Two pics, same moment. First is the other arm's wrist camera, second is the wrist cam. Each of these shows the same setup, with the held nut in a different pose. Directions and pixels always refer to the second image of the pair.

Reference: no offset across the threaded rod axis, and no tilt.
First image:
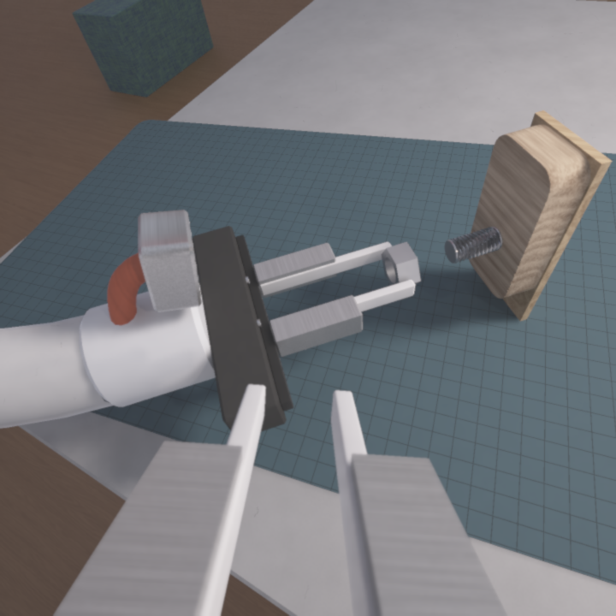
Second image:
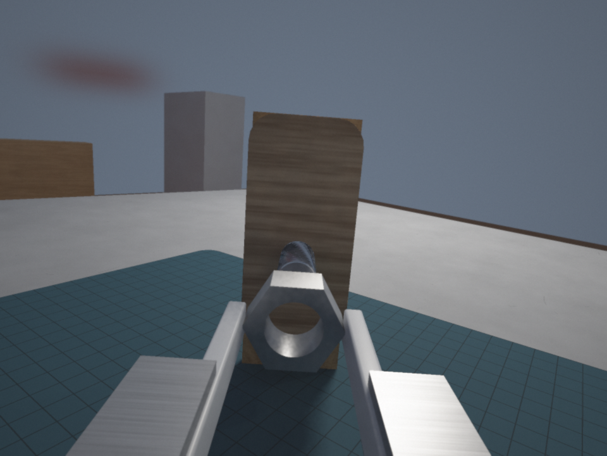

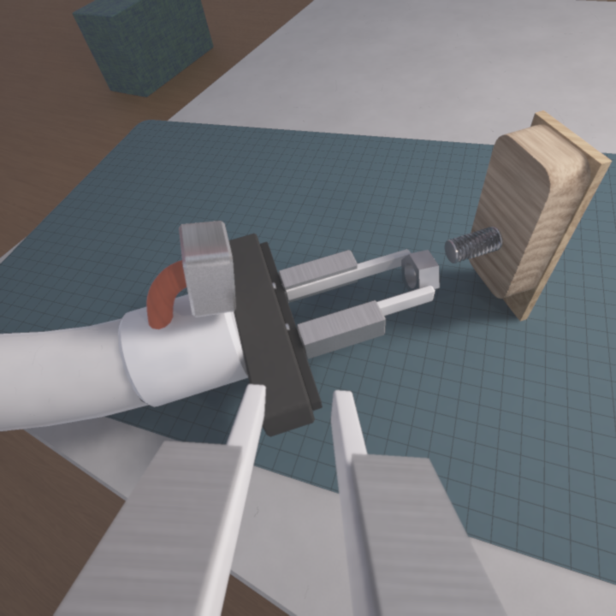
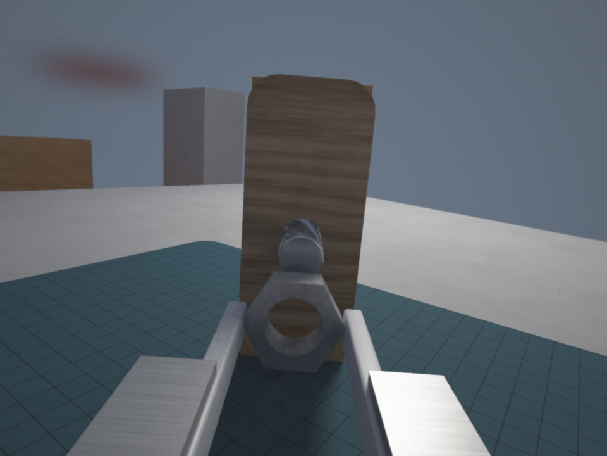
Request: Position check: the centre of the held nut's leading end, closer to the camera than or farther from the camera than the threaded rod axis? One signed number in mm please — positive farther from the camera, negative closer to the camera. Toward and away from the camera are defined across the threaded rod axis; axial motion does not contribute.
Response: +14.1

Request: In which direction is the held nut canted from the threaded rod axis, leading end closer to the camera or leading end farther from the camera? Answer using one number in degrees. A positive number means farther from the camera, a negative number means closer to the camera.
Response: +6
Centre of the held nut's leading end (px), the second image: (295, 312)
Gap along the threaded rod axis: 12.0 mm

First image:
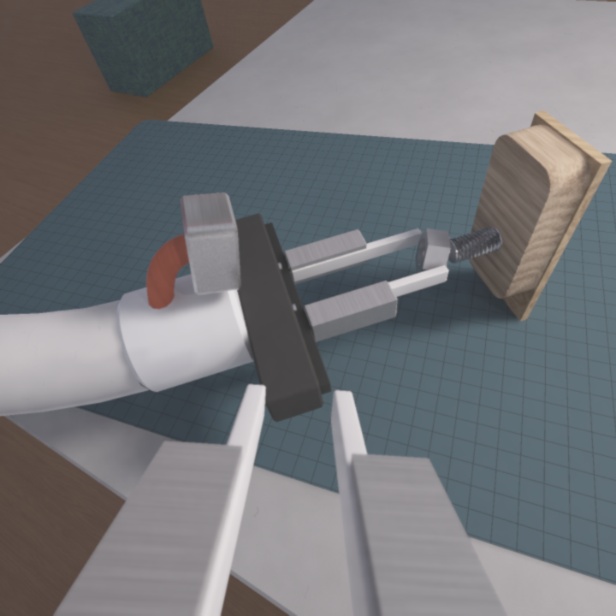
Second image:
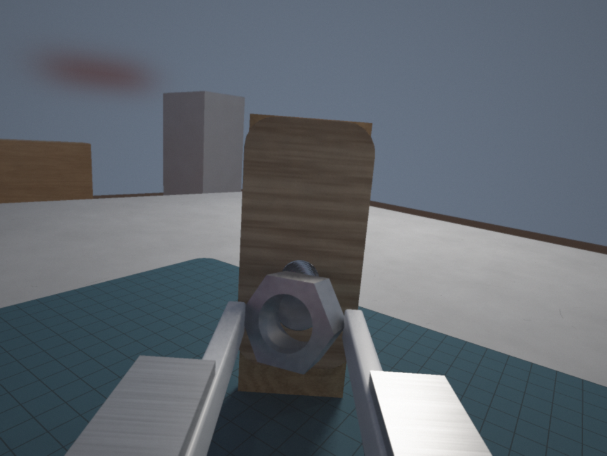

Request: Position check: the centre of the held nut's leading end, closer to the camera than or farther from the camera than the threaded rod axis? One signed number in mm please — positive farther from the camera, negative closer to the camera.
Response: -1.0

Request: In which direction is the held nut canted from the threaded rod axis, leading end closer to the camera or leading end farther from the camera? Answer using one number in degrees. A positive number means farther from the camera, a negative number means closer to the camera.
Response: +13
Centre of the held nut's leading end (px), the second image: (302, 314)
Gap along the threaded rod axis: 5.8 mm

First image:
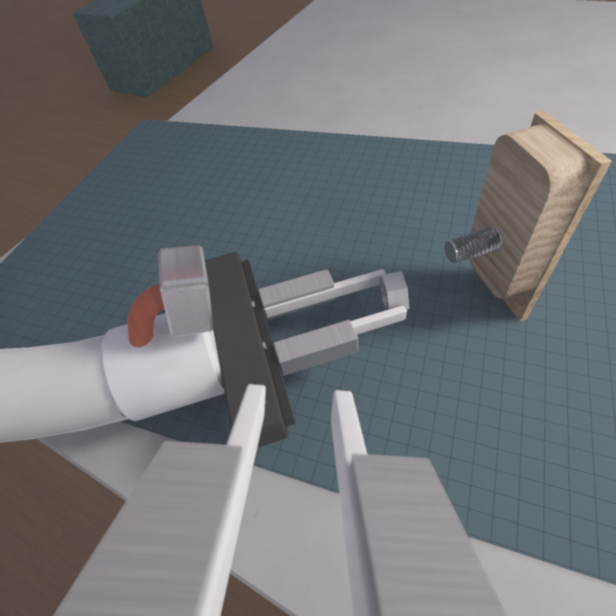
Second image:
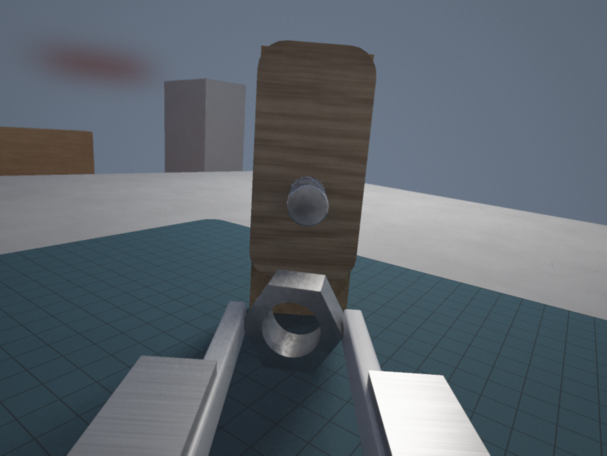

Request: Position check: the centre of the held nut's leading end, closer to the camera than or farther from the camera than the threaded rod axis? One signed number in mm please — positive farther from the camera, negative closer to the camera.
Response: +27.9

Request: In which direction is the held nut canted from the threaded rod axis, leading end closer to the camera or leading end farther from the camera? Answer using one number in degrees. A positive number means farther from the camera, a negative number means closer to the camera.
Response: +1
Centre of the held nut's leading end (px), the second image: (298, 310)
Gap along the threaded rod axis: 29.1 mm

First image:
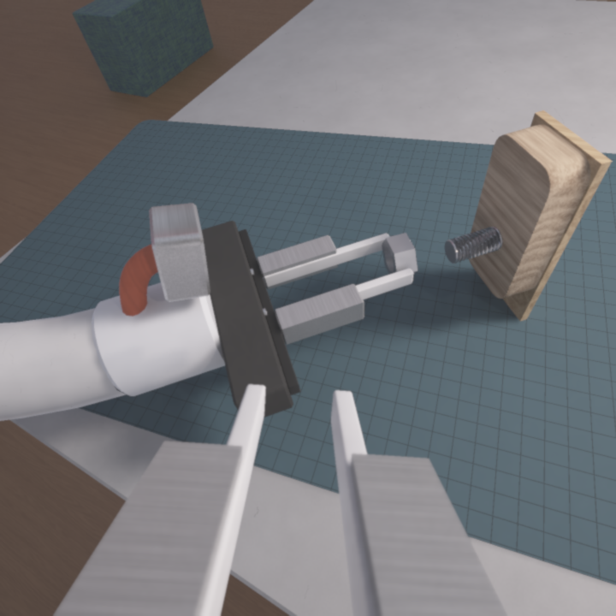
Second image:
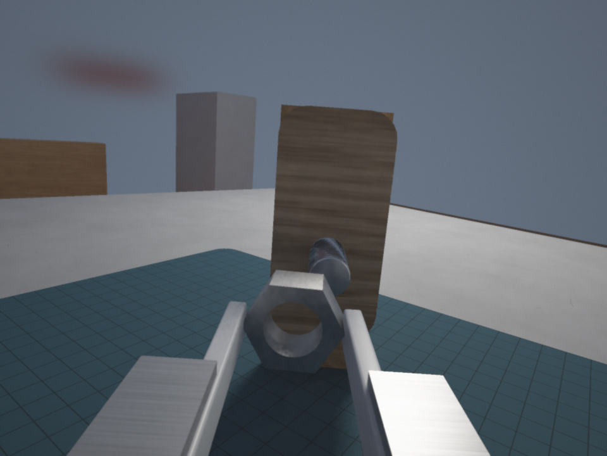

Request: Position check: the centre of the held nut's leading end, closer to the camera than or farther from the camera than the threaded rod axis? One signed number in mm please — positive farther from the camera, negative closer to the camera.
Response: +2.8

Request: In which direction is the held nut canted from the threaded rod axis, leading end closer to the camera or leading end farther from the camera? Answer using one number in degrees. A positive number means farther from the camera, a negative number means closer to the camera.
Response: 0
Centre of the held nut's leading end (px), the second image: (296, 310)
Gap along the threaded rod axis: 22.4 mm

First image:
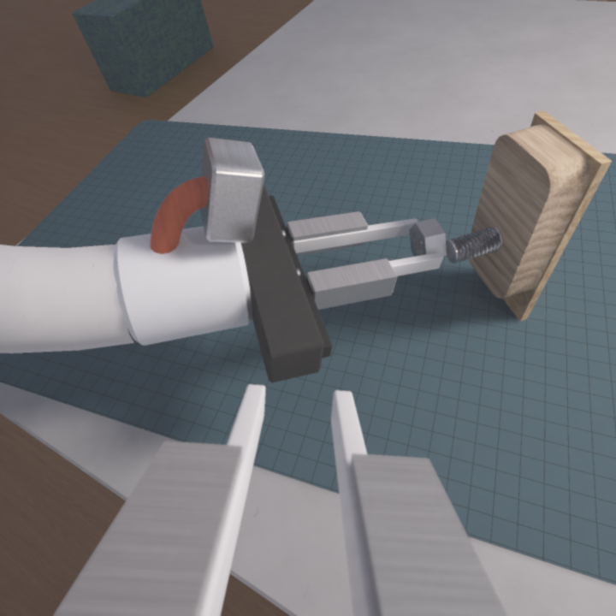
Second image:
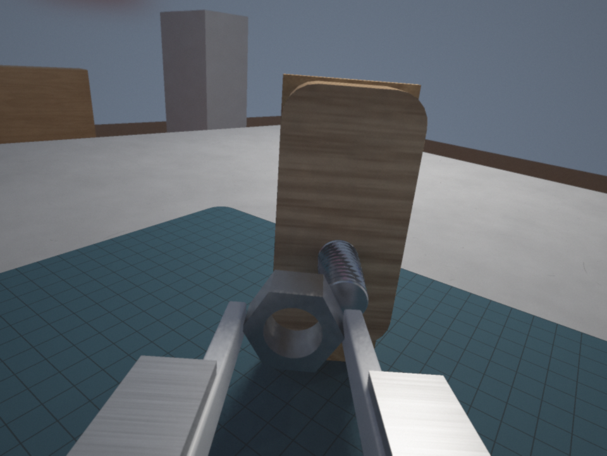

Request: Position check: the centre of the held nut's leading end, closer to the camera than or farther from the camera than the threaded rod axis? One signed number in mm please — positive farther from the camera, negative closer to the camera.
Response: +0.8

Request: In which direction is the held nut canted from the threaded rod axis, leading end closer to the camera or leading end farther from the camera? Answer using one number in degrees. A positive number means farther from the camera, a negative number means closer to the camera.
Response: +2
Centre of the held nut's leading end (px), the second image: (296, 307)
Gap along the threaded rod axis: 0.9 mm
